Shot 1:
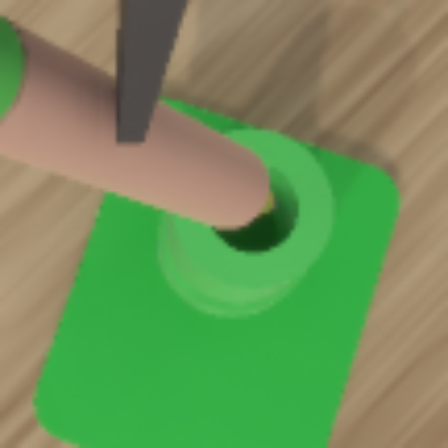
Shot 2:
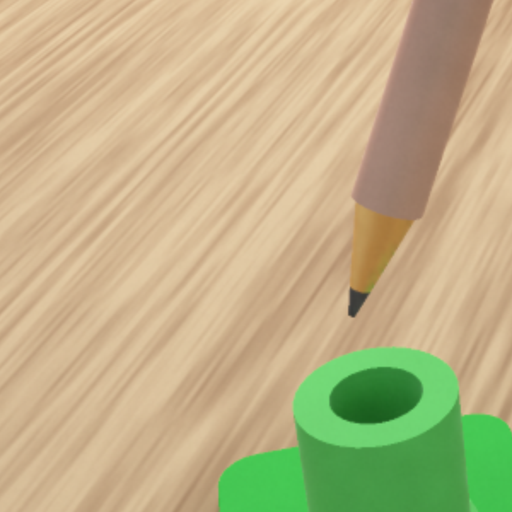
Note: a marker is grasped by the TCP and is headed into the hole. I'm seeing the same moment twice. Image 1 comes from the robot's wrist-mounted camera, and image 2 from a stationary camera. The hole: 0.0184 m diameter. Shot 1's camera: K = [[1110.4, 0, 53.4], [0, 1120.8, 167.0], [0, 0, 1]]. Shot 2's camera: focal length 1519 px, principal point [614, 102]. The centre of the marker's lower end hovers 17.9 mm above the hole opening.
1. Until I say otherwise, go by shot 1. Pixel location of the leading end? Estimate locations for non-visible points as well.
[273, 206]
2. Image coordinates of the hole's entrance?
[252, 207]
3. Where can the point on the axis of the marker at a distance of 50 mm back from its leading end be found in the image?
[163, 158]
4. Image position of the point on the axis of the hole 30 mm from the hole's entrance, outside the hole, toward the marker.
[270, 178]
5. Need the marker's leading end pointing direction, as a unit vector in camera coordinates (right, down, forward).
[0.49, 0.17, 0.85]
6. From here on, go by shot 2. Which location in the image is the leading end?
[351, 315]
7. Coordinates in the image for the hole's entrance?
[376, 394]
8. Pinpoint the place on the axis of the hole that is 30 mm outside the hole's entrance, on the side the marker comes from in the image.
[359, 264]
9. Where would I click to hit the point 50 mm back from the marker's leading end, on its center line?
[429, 72]
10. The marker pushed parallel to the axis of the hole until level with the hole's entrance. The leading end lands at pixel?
[361, 391]
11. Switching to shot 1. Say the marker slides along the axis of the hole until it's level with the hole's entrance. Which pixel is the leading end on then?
[262, 220]
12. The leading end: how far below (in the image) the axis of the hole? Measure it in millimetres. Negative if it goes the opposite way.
2.7
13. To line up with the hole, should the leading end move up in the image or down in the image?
up
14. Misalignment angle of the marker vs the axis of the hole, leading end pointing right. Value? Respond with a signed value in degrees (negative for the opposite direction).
25.6
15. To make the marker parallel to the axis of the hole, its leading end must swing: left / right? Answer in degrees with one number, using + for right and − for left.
-25.6
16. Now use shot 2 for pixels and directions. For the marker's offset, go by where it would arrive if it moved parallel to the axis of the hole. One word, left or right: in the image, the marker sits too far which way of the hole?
left
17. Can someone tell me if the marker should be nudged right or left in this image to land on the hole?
It should be nudged right.
